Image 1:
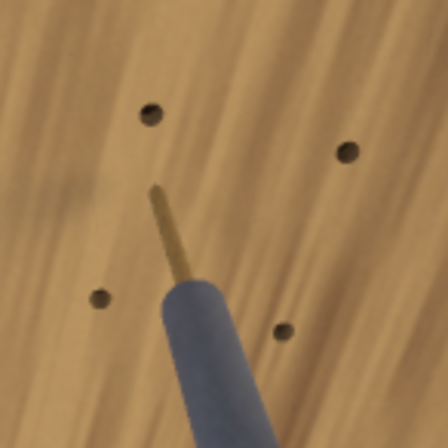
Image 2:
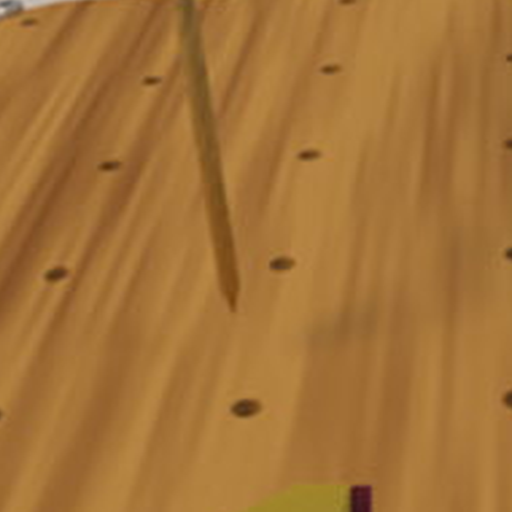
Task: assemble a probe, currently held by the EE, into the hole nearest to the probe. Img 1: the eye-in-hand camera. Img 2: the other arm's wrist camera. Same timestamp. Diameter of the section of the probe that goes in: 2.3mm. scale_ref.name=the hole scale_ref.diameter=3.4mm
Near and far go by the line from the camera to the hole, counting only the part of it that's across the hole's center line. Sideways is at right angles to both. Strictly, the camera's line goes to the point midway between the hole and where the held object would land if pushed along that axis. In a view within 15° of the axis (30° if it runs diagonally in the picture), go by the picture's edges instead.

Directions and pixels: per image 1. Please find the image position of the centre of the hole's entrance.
[151, 114]
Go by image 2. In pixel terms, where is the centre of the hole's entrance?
[246, 407]
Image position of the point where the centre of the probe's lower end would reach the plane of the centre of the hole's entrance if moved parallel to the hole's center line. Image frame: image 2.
[244, 366]
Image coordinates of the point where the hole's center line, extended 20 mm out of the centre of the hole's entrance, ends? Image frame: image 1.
[173, 163]
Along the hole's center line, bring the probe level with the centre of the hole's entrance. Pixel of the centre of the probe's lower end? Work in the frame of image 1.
[147, 167]
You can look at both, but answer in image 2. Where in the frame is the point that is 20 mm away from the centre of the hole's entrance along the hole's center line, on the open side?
[214, 245]
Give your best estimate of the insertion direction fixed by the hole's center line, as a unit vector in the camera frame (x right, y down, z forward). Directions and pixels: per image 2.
[0.10, 0.80, 0.59]
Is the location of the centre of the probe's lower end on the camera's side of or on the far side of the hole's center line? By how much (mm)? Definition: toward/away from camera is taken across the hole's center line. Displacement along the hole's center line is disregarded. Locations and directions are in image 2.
Far side, 7.6 mm
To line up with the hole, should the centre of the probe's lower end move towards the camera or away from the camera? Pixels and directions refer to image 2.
Towards
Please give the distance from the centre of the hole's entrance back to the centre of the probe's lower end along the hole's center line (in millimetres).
7.2 mm
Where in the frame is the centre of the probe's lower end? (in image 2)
[233, 312]
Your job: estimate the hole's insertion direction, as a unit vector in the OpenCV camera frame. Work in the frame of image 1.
[0.00, -0.49, 0.87]
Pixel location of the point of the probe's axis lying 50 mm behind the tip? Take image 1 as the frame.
[207, 354]
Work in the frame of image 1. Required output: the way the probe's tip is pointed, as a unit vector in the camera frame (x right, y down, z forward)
[0.03, -0.49, 0.87]
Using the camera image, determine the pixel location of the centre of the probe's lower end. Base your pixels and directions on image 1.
[154, 185]
